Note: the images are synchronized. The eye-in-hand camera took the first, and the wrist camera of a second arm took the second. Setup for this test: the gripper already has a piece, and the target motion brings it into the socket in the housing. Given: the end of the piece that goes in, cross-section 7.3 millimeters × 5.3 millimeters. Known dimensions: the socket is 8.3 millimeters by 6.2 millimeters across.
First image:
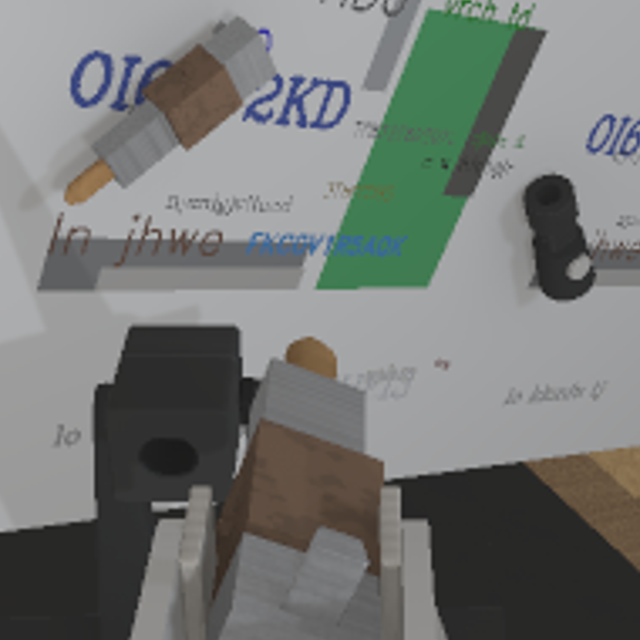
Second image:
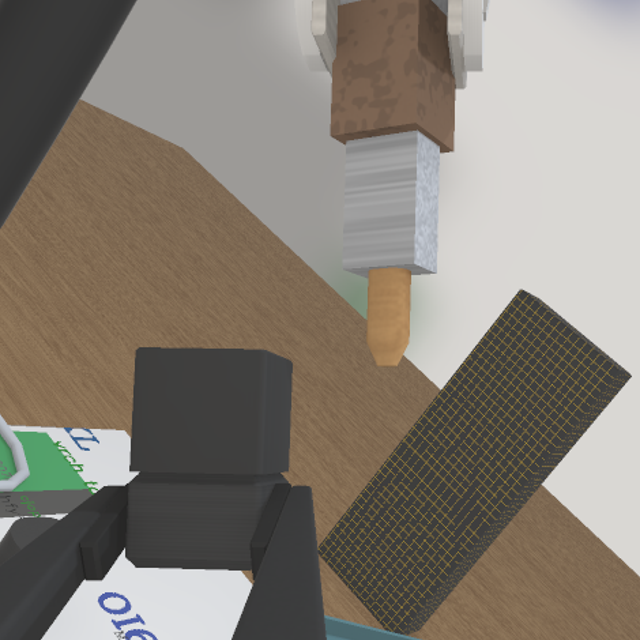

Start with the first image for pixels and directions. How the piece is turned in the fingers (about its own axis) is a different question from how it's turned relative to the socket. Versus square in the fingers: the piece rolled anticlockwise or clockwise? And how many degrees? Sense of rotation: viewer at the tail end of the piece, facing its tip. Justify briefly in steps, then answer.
Across its tip, its midline runs from [301, 341] to [322, 349]
Square in the fingers, that would run from [300, 345] to [323, 345]
So it's rolled about 22° clockwise
=> 22 deg clockwise
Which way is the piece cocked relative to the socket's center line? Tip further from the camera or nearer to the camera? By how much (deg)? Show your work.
Tip at [311, 345]
50 mm back along its center line: [297, 544]
If it were straight, that would be at [297, 544]
The difference has a component of 0.0 px nearer to the camera
At about 7.14 px/mm, that's 0.0 / 7.14 = 0.0 mm
Its tail end leans asin(0.0 / 50) = 0° that way
=> 0 deg
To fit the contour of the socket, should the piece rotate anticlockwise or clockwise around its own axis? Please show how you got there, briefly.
Across its tip, its midline runs from [301, 341] to [322, 349]
Matched to the socket, that would run from [300, 345] to [323, 345]
So it's rolled about 22° clockwise
=> anticlockwise
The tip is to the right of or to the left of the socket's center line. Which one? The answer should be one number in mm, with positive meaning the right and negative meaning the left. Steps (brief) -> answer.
Tip at [311, 345], socket at [168, 458]
Gap along the axis ≈ 0.5 mm
Pushed straight in, it lands at [312, 344]
Its miss has a component of 125.2 px to the right
Scale that way ≈ 6.86 px/mm
Offset = 125.2 / 6.86 = 18.3 mm
=> 18.3
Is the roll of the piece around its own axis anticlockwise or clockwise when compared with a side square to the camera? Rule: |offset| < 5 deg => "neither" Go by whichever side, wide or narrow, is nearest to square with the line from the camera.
clockwise
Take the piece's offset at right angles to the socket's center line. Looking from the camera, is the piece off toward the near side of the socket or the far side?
Near side
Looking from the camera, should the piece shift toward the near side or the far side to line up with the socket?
Far side
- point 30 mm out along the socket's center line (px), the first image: [143, 574]
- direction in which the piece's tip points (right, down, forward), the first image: [0.00, -0.60, 0.80]
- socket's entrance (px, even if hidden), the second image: [218, 354]
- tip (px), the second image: [387, 366]
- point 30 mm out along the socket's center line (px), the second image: [227, 150]
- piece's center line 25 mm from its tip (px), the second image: [391, 216]
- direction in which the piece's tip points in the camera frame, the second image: [-0.02, 1.00, -0.08]
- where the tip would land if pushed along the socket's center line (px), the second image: [387, 368]
